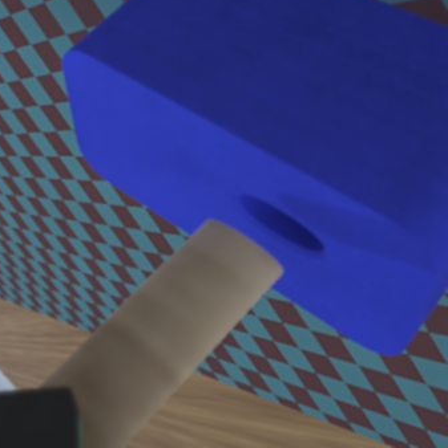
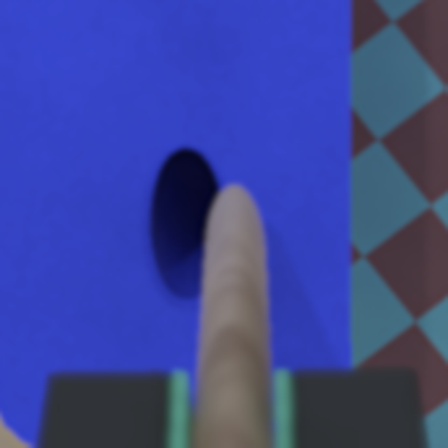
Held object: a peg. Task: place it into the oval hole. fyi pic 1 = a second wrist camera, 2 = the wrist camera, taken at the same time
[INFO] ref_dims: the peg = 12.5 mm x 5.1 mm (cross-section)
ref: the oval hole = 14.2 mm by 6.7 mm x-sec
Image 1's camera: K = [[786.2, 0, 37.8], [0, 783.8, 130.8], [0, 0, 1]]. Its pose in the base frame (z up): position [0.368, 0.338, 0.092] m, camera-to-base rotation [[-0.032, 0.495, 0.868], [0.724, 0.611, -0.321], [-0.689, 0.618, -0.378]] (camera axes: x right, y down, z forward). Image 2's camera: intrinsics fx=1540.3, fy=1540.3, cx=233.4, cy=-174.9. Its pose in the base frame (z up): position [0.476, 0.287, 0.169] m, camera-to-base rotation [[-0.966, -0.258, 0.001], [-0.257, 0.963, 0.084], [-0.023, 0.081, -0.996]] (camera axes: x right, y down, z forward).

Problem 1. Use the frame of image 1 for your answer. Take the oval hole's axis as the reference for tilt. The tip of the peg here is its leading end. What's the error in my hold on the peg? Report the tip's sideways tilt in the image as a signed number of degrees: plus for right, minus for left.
2°
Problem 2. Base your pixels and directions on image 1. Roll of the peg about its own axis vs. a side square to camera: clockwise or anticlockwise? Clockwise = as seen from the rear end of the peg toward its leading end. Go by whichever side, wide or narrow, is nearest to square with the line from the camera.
Anticlockwise
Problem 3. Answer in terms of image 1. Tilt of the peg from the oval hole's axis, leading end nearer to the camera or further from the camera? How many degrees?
0°
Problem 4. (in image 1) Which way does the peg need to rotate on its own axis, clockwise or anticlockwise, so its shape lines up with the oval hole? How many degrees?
Clockwise, 1°
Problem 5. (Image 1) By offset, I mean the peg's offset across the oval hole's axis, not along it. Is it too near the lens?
Yes
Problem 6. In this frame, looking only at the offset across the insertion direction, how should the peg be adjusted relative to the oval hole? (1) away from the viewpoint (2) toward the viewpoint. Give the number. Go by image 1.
1
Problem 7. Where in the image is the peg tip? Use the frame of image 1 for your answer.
(243, 245)
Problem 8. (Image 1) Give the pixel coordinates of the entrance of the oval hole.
(277, 225)
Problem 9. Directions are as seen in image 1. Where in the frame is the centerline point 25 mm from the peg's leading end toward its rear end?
(118, 376)
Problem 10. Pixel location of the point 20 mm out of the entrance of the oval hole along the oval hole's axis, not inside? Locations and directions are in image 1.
(191, 324)
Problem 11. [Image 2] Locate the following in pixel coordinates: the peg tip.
(235, 257)
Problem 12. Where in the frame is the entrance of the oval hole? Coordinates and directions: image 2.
(186, 226)
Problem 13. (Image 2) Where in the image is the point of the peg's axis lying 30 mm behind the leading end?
(234, 408)
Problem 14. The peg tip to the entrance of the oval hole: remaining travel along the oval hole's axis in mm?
8.1 mm
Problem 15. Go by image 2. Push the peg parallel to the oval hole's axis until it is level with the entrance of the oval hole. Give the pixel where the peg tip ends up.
(237, 224)
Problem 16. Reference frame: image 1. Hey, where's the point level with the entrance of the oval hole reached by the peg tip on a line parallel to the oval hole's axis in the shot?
(278, 206)
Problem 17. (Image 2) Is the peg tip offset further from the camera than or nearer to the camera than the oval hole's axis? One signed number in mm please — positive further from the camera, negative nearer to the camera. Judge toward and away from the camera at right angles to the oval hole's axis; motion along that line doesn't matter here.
-0.7
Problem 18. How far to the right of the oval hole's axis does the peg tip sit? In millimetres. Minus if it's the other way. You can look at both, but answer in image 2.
4.6
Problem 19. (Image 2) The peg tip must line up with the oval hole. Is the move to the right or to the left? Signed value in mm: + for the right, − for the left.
-4.6
